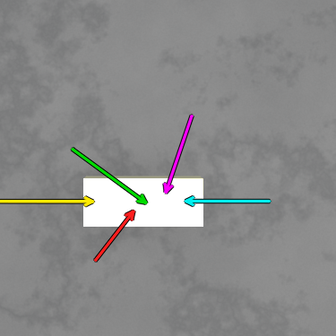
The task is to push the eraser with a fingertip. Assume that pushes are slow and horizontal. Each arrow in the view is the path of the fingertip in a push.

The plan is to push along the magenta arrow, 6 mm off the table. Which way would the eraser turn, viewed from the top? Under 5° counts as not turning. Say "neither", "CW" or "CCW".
CW
